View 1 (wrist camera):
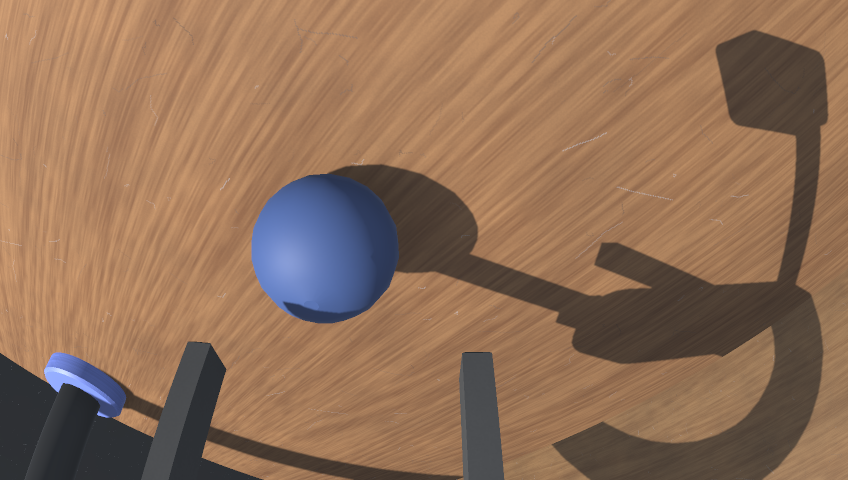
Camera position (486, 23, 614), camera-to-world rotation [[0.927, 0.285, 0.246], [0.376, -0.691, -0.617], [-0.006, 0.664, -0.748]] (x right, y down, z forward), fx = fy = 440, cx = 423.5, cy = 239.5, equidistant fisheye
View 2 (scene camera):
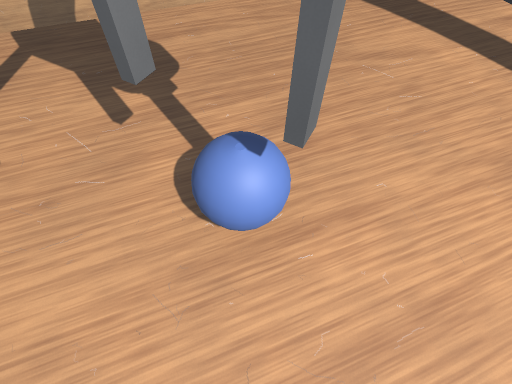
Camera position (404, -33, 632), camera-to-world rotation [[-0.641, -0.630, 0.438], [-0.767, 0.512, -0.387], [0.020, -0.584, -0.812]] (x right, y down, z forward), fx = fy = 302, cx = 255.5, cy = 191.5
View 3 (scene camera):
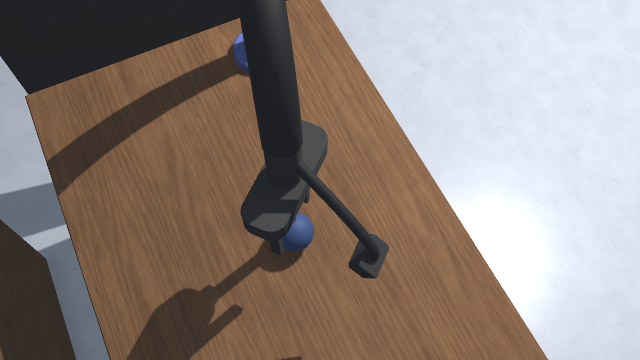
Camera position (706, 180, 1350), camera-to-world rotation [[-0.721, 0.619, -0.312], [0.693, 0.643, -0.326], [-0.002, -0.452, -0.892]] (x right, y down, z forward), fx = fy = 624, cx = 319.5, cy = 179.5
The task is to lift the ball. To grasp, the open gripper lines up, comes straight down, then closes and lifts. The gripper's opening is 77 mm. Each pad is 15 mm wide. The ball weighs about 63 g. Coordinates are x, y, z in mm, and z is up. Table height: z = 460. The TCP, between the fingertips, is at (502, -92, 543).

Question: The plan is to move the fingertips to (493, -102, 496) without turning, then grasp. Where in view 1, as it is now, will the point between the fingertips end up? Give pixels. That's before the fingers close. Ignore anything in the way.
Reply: (323, 264)

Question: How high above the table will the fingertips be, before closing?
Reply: 36 mm

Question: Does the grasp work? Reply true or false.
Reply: true

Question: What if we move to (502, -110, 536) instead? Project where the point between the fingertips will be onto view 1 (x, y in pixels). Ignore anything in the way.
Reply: (324, 370)

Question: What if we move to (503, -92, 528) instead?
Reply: (341, 323)

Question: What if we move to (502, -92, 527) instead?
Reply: (339, 321)

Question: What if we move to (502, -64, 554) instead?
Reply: (353, 342)
